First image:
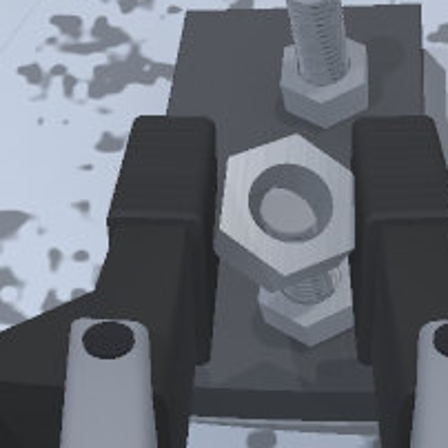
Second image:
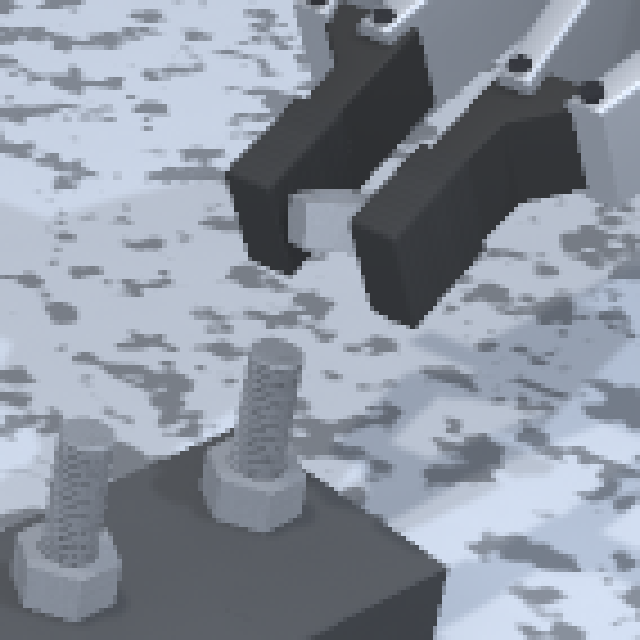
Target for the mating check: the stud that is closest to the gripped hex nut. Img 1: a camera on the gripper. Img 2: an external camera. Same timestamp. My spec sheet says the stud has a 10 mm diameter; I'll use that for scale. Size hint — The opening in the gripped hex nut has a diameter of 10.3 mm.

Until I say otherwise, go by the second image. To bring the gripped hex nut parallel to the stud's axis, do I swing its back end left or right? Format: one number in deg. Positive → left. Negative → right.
-9.0

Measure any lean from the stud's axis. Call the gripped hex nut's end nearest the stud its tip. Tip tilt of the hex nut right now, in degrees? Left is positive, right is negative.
-9.0°

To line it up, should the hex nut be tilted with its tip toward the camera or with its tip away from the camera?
Tilt it 20.1° with its tip away from the camera.

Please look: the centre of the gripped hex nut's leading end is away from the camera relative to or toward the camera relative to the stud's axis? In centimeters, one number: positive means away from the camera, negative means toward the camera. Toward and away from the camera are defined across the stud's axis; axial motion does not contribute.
1.11

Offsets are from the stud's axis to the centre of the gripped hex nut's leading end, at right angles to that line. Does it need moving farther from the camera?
No.

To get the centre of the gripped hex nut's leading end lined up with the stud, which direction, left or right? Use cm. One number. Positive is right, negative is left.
-0.72

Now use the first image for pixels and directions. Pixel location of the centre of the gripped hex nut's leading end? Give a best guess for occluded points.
[277, 225]

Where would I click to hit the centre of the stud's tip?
[292, 206]

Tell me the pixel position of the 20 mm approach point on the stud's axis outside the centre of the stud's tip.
[274, 127]

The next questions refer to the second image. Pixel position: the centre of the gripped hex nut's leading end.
[340, 245]

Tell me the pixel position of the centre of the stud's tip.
[277, 352]

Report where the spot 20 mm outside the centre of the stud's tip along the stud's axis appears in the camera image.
[295, 253]

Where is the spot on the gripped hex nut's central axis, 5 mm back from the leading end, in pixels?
[340, 216]

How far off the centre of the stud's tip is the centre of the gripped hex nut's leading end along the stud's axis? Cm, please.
1.69 cm

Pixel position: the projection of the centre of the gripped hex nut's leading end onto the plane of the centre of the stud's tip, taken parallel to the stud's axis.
[324, 327]

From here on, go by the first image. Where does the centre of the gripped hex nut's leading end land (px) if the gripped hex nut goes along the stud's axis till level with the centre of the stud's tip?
[292, 284]
